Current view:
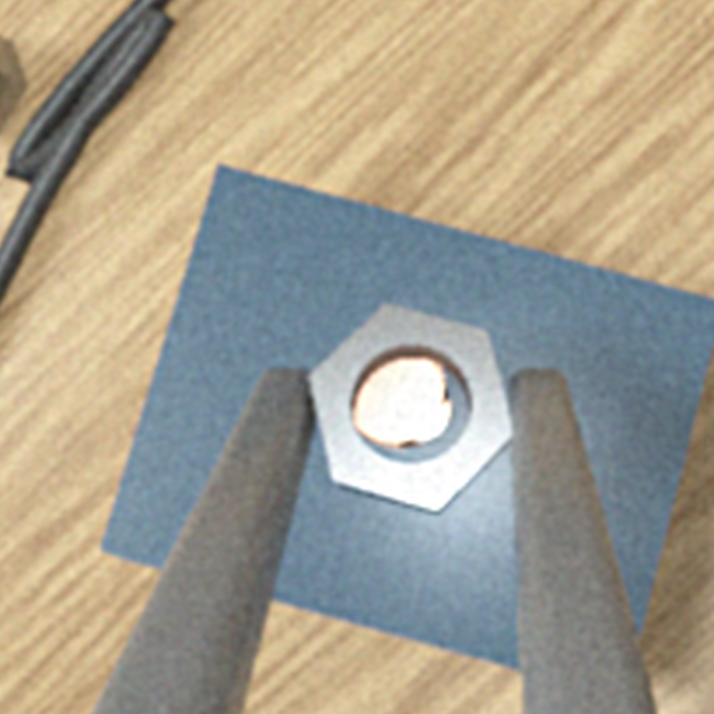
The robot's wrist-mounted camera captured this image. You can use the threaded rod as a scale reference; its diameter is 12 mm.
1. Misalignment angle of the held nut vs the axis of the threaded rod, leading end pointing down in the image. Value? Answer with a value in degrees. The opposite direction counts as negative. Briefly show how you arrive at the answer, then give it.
Leading end at (412, 416)
10 mm back along its center line: (411, 404)
If it were straight, that would be at (408, 412)
The difference has a component of 8.2 px up in the image
At about 9.63 px/mm, that's 8.2 / 9.63 = 0.9 mm
Its rear end leans asin(0.9 / 10) = 5° that way, so its leading end points down in the image
Answer: +5

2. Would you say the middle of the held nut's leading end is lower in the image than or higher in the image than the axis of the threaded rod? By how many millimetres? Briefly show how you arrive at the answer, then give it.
Leading end at (412, 416), threaded rod at (392, 391)
Gap along the axis ≈ 1.4 mm
Pushed straight on, it lands at (413, 416)
Its miss has a component of 25.0 px down in the image
Scale that way ≈ 8.98 px/mm
Offset = 25.0 / 8.98 = 2.8 mm
Answer: 2.8 mm lower
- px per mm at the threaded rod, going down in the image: 9.0
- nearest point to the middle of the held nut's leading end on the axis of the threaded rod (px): (391, 391)
